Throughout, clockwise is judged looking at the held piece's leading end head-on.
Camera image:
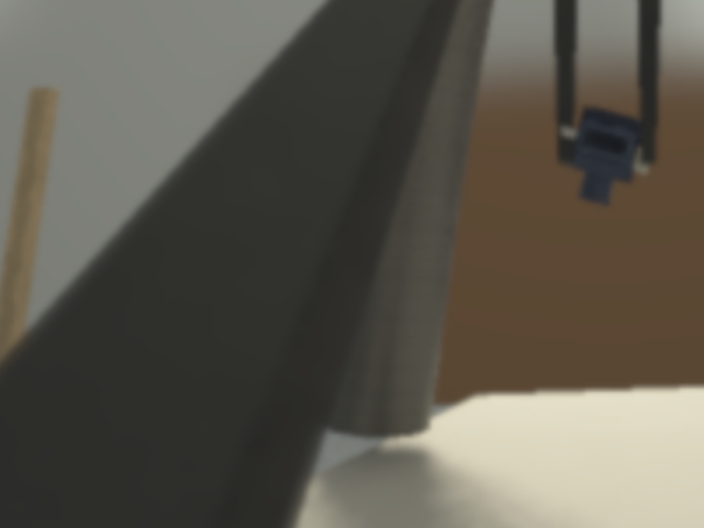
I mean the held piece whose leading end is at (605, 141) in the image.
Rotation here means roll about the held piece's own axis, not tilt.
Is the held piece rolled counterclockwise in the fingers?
No
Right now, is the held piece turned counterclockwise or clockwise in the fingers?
Clockwise
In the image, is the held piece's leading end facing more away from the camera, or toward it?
Toward
